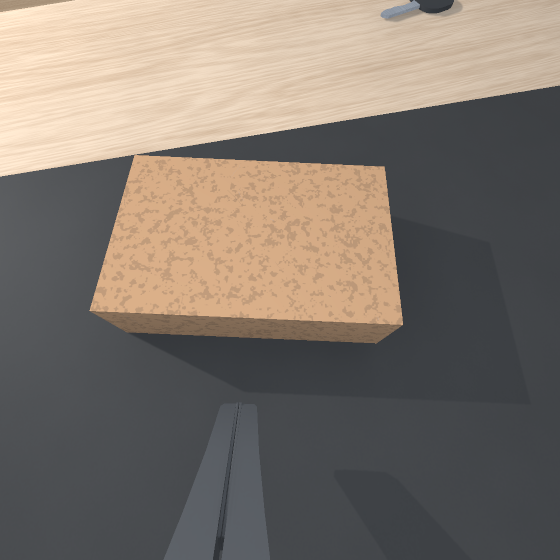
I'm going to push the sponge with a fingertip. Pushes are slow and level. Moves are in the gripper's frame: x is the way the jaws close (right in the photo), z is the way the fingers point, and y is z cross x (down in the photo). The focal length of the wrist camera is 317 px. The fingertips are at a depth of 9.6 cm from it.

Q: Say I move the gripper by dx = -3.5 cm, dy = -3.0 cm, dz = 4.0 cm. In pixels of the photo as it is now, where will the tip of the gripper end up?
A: (152, 259)

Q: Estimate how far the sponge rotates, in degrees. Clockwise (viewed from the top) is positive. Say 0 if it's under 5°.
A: 22

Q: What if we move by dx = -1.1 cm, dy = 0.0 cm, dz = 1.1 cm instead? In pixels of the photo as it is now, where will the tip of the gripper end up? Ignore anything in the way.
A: (210, 380)

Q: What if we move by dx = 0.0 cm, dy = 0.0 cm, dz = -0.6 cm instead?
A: (237, 428)
